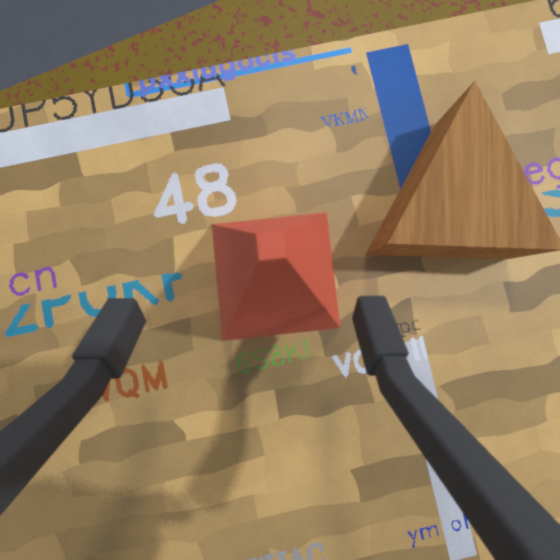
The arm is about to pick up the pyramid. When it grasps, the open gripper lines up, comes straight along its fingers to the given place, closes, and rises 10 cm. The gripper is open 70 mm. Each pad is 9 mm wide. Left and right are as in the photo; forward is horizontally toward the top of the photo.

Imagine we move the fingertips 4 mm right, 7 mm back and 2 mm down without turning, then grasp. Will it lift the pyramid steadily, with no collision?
No

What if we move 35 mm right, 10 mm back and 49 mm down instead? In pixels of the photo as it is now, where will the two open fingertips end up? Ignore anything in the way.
(258, 324) and (397, 323)

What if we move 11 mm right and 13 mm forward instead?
(178, 271) and (387, 269)

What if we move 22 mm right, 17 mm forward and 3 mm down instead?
(211, 259) and (412, 257)

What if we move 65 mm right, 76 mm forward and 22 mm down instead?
(326, 130) and (488, 129)
